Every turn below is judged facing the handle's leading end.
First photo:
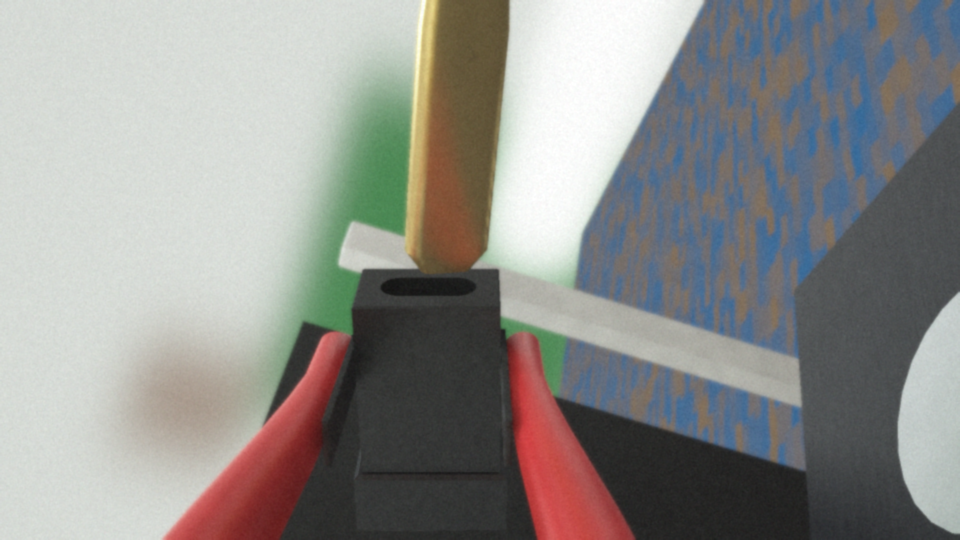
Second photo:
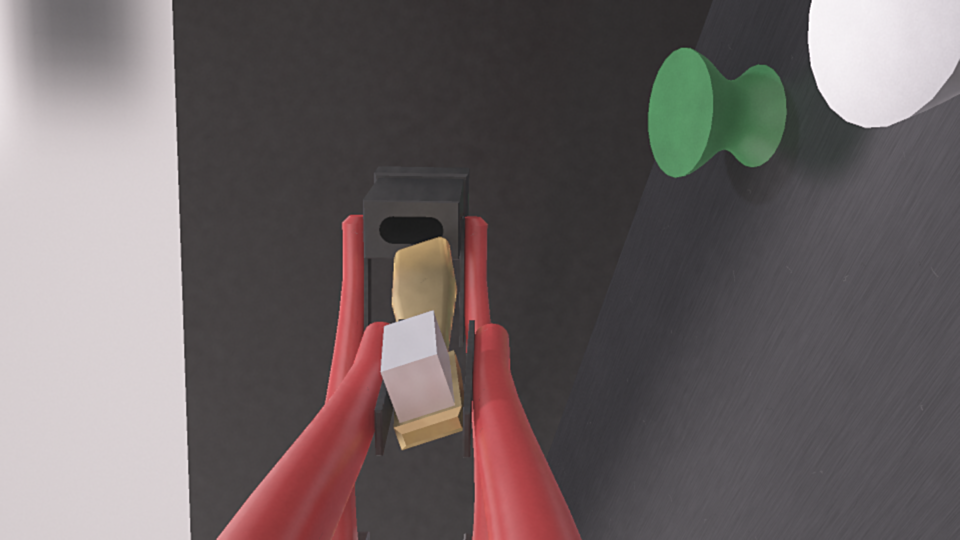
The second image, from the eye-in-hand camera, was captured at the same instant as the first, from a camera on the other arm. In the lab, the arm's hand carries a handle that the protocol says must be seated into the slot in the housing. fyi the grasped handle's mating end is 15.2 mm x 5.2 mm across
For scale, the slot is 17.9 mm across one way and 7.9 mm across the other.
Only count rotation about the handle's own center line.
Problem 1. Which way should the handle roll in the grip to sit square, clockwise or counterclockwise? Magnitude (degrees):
Counterclockwise, 18°

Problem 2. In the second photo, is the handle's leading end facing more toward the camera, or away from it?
Away

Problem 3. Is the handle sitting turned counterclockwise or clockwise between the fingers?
Clockwise
